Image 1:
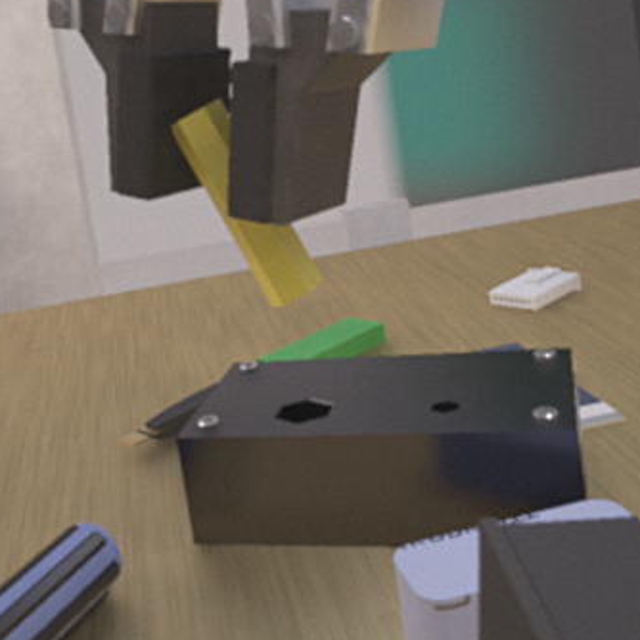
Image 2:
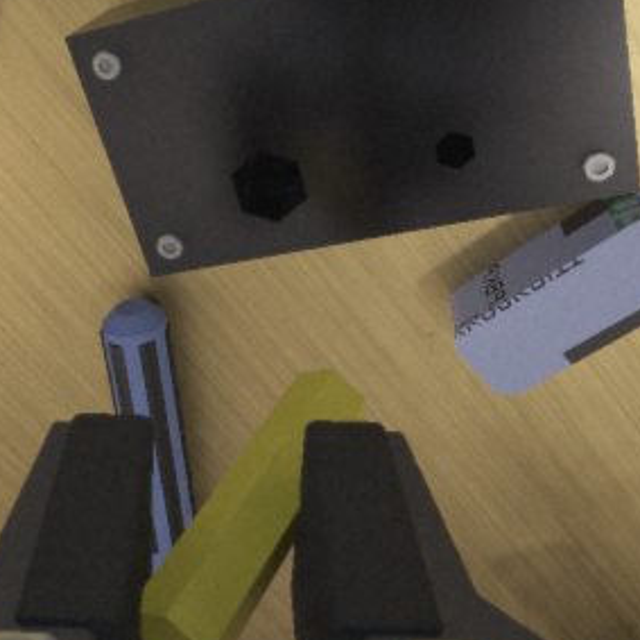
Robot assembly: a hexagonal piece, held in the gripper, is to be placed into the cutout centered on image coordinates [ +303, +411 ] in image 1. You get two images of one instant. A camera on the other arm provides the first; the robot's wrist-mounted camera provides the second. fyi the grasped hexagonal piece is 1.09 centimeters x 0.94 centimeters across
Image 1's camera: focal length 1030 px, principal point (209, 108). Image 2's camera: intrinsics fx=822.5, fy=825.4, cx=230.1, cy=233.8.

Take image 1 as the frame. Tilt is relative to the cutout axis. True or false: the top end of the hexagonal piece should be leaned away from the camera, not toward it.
False

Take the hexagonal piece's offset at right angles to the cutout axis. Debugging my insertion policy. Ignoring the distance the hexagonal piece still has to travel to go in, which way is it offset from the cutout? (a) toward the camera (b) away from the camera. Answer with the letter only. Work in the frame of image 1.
a

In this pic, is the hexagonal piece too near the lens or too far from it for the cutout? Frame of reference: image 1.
Too near

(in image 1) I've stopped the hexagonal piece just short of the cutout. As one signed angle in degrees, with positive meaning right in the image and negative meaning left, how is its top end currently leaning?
-21.1°

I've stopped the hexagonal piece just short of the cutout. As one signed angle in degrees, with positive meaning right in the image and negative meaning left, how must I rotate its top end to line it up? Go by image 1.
21.1°

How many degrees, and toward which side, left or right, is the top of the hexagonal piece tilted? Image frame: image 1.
21.1 degrees, left

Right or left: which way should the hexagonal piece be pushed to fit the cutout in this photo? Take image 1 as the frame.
It should be pushed to the left.

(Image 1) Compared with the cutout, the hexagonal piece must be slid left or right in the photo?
Left

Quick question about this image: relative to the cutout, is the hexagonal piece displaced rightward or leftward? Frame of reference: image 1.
It's displaced rightward.
